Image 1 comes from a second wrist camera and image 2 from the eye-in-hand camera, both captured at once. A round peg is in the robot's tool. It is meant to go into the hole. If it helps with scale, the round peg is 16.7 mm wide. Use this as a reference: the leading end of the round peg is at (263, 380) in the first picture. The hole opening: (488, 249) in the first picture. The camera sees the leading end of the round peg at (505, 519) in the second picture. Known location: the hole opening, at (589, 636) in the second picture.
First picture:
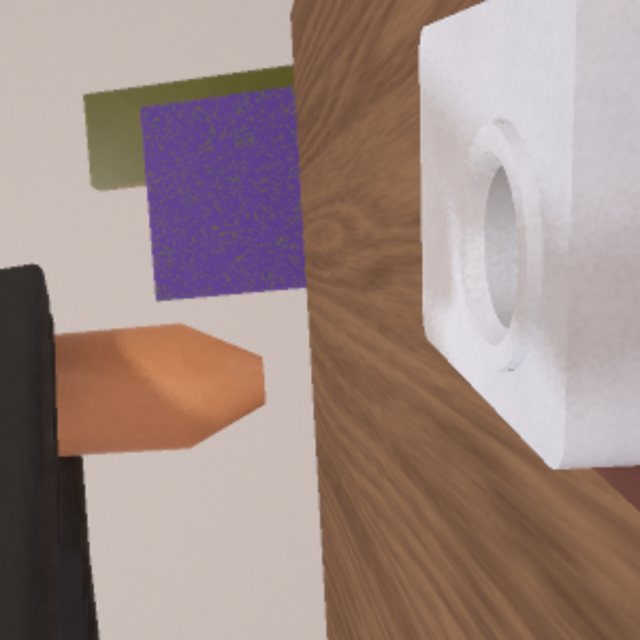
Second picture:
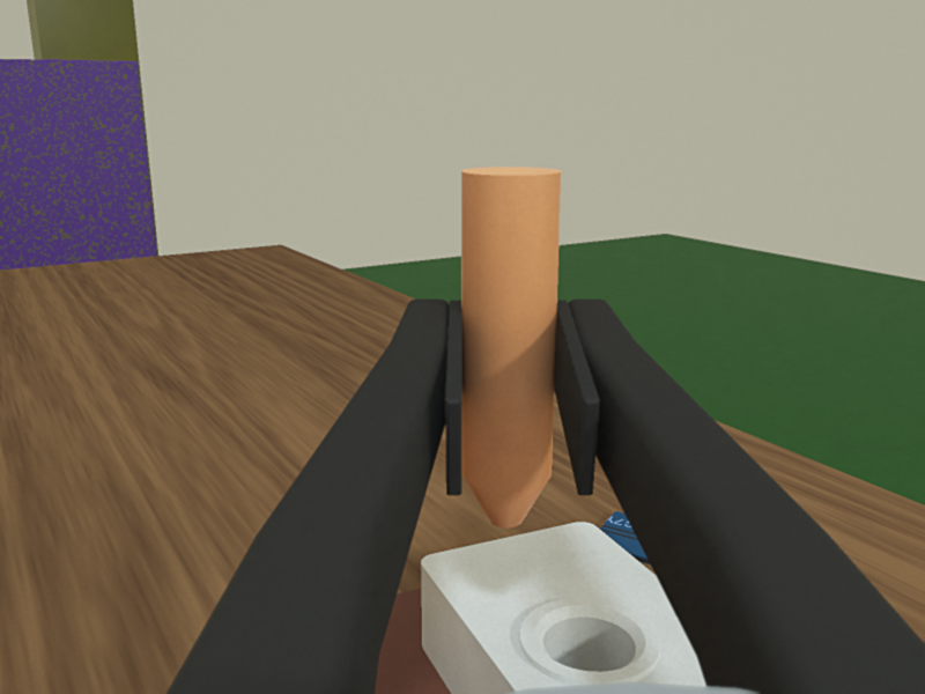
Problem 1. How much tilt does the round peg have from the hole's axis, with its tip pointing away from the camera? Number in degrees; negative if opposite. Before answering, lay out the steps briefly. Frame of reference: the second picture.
Tip at (505, 519)
50 mm back along its center line: (509, 258)
If it were straight, that would be at (509, 258)
The difference has a component of 0.0 px nearer to the camera
At about 1.11 px/mm, that's 0.0 / 1.11 = 0.0 mm
Its tail end leans asin(0.0 / 50) = 0° that way
=> 0

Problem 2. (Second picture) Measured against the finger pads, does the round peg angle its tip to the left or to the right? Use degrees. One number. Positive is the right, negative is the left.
0

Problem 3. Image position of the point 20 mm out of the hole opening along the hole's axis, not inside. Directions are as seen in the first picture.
(304, 267)

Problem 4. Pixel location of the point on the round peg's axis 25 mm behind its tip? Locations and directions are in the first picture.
(74, 394)

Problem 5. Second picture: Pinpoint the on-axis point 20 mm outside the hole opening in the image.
(594, 545)

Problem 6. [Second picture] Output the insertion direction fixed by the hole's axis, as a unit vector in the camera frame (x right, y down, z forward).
[0.00, 0.96, 0.28]

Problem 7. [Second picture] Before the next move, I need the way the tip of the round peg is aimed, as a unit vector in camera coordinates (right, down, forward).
[0.00, 0.96, 0.28]

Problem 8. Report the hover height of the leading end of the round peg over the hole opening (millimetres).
25.2 mm

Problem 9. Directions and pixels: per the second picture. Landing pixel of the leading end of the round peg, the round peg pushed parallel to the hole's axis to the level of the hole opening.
(503, 635)

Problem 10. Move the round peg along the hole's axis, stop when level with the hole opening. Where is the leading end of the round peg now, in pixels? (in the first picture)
(472, 365)

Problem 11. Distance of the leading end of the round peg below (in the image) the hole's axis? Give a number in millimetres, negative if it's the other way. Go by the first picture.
13.5

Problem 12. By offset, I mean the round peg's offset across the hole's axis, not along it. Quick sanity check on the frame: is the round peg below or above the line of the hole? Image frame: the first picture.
Below
